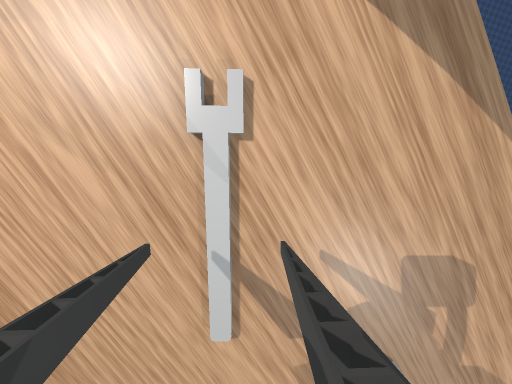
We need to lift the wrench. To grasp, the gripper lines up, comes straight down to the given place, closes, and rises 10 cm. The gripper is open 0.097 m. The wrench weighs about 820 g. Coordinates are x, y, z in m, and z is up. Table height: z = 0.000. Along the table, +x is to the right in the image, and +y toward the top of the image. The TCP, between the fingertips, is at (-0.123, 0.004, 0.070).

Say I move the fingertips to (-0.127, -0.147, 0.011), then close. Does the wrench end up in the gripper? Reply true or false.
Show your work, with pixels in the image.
Open fingertips: (182, 348) and (266, 345)
Their height above the table: 0.011 m
Way in: clear.
Between the pads: nothing. They close 0.006 m to the side of it.
Answer: false

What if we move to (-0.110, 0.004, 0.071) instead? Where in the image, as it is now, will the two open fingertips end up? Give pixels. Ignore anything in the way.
(166, 249) and (297, 247)

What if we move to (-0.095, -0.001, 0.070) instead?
(188, 255) and (316, 252)

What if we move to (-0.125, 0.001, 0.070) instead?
(146, 252) and (276, 250)

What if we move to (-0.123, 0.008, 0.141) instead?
(71, 318) and (303, 312)
